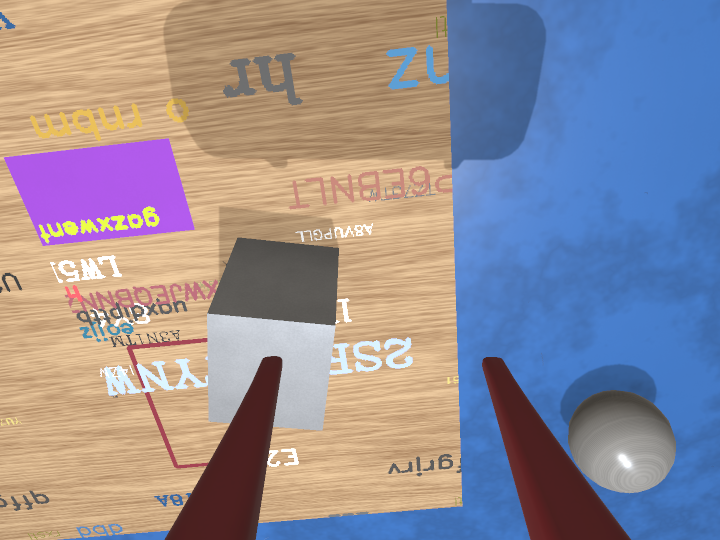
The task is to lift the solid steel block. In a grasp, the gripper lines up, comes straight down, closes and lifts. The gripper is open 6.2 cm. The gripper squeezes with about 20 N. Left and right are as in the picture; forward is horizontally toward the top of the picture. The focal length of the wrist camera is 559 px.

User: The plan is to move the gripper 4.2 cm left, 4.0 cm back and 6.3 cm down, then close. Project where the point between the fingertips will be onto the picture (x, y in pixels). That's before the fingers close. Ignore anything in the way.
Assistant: (278, 342)

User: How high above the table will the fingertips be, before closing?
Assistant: 4.2 cm

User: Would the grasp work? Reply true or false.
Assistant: true

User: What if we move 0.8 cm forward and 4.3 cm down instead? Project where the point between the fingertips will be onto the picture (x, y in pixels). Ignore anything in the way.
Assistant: (377, 269)

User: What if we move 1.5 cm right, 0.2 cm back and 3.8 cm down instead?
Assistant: (417, 300)
